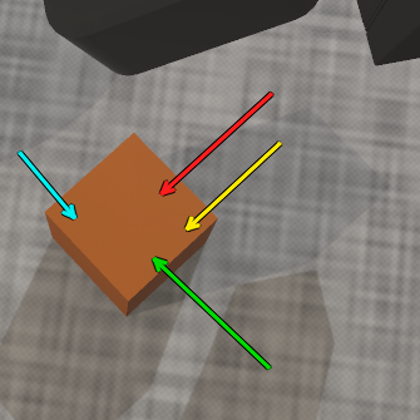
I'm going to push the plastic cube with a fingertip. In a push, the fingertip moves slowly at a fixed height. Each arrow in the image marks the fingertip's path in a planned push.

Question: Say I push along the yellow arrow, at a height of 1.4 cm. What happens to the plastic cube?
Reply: It slides, and turns clockwise by about 30° (seen from above).
